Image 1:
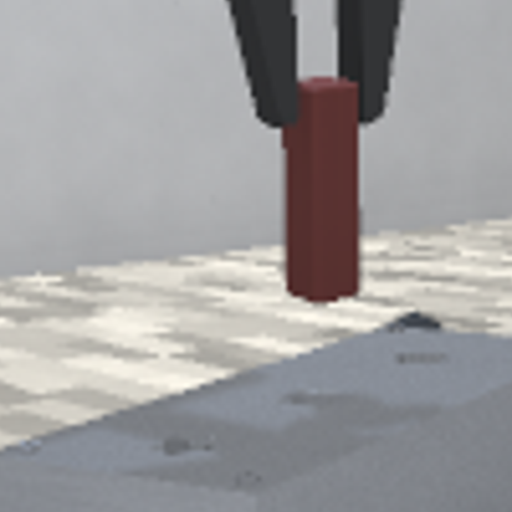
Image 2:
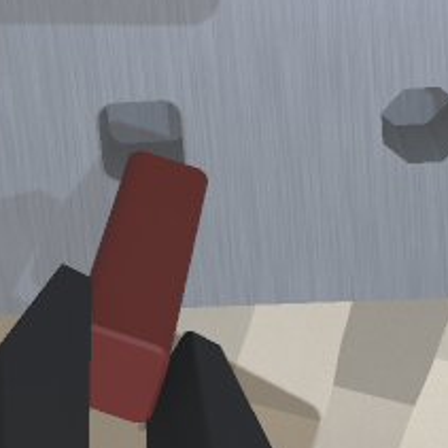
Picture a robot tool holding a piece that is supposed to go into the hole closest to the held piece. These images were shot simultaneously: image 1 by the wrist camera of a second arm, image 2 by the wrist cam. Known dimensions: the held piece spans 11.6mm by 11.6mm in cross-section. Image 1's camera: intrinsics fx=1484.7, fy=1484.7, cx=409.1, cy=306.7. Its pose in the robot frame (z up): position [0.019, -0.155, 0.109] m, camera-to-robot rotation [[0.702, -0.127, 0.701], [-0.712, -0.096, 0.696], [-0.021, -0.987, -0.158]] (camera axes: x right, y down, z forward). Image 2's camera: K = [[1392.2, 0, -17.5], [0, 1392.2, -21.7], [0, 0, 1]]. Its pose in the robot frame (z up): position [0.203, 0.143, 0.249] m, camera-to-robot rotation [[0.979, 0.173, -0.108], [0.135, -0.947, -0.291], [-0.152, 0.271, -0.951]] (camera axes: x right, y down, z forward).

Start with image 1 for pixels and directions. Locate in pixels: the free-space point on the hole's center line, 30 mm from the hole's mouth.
[312, 244]
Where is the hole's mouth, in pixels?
[317, 396]
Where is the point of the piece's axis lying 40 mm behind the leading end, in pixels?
[320, 91]
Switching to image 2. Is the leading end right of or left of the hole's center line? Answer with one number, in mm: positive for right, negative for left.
3.6
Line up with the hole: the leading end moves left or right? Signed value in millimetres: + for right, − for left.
-3.6
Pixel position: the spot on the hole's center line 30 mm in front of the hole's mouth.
[131, 227]
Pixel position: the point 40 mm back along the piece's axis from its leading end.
[113, 367]
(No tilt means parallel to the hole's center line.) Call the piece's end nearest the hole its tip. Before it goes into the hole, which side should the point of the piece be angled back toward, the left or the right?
It should be angled back toward the left.
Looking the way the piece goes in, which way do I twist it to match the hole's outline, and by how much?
Counterclockwise, 20°
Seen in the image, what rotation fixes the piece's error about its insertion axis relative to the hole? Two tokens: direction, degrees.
anticlockwise 20
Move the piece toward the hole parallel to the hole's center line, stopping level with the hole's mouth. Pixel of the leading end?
[165, 138]
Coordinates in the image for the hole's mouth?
[141, 142]
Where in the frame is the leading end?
[161, 191]
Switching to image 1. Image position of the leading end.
[322, 294]
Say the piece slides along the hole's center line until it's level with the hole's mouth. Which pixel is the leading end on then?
[325, 392]
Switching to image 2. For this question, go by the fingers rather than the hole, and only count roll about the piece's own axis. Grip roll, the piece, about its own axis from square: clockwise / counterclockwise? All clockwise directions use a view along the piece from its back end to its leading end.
counterclockwise
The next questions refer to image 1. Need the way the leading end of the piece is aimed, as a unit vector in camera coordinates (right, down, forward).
[-0.01, 0.95, 0.30]
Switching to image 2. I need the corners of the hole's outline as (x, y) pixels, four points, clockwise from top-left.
[96, 107], [178, 101], [185, 177], [104, 182]
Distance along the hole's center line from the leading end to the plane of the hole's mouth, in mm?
19.8 mm
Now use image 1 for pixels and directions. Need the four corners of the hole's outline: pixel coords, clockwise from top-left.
[271, 400], [307, 387], [361, 393], [327, 406]
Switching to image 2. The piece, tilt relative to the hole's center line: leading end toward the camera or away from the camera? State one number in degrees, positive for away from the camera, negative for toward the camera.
-7
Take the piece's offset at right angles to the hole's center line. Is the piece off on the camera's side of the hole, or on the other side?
the camera's side
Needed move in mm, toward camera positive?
-1.1 mm
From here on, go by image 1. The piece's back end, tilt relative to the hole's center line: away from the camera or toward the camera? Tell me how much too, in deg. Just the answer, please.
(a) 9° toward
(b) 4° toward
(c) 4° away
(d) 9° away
a
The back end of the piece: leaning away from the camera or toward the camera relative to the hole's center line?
toward
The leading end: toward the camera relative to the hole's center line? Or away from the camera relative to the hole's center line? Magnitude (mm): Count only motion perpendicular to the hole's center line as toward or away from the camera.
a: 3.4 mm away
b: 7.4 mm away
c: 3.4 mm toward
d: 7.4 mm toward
a
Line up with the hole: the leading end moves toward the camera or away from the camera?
toward
